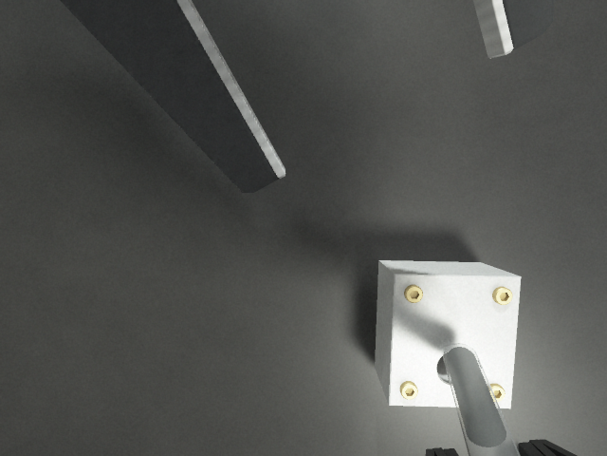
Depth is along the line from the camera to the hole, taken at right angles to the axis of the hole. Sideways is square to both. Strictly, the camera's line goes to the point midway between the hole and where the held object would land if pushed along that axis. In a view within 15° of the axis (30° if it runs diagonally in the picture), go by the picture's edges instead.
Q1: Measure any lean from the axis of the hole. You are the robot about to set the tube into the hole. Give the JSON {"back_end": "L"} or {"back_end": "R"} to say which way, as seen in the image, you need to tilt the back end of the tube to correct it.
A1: {"back_end": "R"}
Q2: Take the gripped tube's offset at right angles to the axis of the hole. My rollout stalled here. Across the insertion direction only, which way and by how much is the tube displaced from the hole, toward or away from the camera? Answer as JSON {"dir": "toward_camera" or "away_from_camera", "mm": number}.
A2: {"dir": "toward_camera", "mm": 5.2}
